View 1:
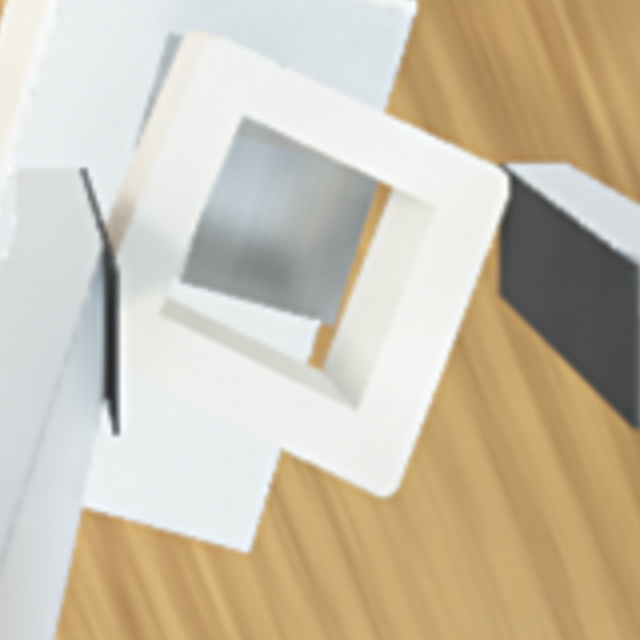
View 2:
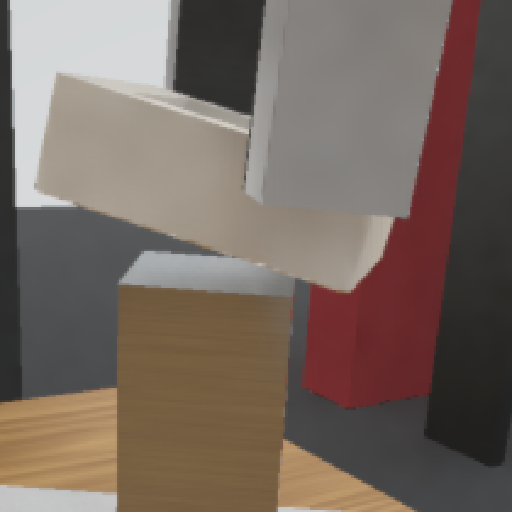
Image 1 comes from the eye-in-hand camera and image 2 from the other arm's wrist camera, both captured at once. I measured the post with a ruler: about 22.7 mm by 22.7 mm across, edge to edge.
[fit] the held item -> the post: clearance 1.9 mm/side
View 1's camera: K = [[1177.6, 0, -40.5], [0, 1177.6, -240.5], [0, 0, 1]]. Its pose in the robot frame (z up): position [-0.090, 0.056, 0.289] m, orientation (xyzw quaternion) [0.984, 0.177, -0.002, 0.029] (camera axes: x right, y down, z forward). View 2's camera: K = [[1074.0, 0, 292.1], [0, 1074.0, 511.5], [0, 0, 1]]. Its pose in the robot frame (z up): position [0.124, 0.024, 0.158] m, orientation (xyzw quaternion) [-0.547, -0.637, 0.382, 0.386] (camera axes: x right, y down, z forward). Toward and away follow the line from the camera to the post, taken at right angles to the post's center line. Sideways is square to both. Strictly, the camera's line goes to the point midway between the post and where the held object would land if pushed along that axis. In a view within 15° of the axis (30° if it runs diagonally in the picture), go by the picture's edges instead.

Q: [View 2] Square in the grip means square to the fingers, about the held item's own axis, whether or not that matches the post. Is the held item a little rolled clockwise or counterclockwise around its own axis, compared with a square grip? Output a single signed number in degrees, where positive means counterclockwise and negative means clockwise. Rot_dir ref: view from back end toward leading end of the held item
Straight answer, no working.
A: -26
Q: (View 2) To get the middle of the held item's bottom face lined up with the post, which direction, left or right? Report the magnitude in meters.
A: Left, 0.0015 m
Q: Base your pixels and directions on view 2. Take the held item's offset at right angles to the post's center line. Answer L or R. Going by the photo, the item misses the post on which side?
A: R
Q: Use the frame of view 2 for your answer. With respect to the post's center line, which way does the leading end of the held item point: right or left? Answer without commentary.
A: Left
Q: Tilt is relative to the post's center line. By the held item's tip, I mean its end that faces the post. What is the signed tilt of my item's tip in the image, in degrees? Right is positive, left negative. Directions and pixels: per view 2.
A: -12°
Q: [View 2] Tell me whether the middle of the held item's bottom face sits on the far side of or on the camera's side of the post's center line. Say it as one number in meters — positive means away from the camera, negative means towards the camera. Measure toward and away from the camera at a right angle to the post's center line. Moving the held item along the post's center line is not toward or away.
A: +0.0033
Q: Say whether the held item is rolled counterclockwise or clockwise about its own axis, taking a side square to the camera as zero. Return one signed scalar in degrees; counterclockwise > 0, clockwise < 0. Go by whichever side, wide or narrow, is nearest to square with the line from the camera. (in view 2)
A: -12
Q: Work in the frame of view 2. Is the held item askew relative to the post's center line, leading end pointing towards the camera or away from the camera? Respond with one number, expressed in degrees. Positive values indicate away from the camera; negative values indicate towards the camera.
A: -1
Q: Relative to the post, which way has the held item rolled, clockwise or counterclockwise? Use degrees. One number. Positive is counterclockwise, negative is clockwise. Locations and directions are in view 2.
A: -10
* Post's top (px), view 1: [279, 229]
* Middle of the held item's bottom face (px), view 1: [268, 232]
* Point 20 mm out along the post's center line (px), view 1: [321, 302]
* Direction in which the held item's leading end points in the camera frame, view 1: [-0.01, 0.16, 0.99]
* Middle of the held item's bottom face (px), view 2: [226, 228]
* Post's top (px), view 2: [213, 272]
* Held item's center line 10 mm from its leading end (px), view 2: [245, 155]
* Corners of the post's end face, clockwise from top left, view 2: [144, 250], [296, 262], [292, 297], [118, 283]
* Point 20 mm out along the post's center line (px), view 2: [219, 120]
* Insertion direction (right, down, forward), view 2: [-0.07, 0.91, 0.41]
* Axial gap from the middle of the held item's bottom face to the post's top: 0.0056 m
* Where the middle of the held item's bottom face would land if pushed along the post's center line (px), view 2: [224, 268]
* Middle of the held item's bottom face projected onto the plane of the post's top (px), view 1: [258, 214]
